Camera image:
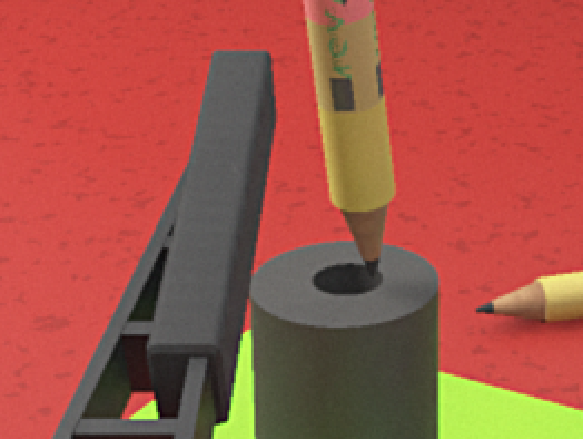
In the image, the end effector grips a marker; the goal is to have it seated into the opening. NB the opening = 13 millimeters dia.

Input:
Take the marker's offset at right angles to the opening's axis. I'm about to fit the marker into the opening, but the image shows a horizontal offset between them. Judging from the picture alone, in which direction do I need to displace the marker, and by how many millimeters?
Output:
Left, 5 mm.

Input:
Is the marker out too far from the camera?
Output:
No

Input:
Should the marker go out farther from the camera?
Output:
Yes

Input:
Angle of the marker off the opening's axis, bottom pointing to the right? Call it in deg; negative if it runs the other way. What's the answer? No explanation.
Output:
6

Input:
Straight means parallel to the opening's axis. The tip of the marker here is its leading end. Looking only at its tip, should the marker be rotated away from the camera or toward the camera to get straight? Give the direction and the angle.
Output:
Toward the camera, 9°

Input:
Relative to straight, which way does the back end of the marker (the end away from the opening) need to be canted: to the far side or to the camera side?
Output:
Far side
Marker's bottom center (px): (373, 275)
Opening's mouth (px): (347, 279)
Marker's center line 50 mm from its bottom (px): (342, 29)
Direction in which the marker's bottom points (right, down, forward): [0.08, 0.91, 0.41]
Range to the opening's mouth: 29.9 cm
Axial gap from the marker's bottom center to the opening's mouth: 2 mm
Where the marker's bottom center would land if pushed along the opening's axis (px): (373, 285)
